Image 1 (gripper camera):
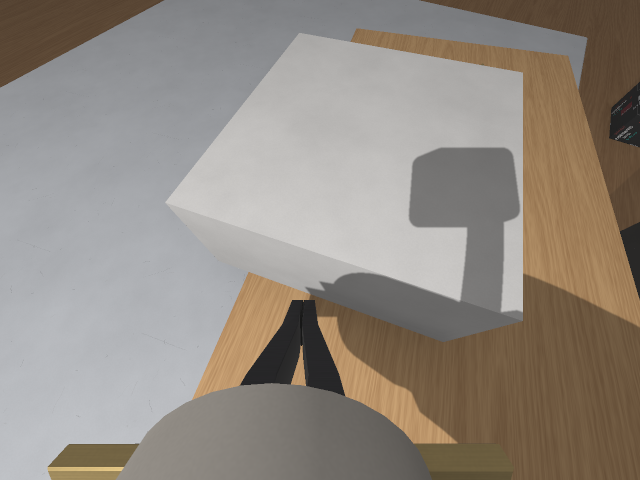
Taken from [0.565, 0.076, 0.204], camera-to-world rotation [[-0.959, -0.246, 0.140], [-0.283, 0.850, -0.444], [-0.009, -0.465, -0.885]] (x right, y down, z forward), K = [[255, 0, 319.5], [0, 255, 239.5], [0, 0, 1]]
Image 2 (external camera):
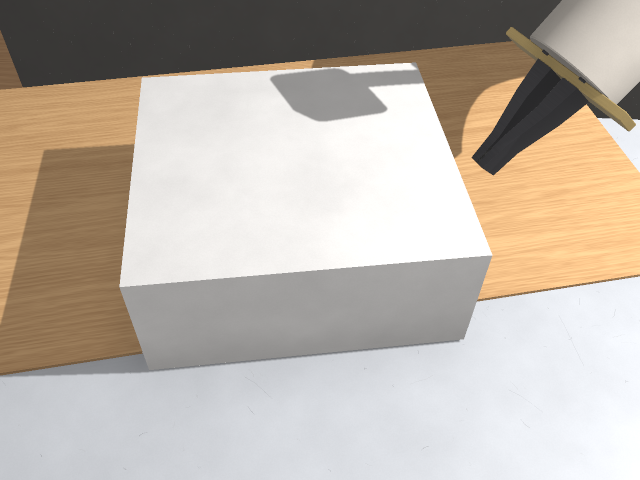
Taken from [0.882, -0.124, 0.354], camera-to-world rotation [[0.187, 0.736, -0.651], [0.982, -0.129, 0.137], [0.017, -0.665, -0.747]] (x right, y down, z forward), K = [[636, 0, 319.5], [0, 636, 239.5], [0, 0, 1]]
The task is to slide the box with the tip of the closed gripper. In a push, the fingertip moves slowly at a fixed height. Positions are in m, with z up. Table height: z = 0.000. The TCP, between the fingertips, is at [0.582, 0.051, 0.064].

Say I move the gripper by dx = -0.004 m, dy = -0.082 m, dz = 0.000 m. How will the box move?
It slides along with almost no turn.

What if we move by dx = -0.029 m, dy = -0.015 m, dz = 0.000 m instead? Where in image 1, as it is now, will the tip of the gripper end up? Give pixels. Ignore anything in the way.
[362, 302]

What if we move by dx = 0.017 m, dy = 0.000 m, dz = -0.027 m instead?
[281, 315]
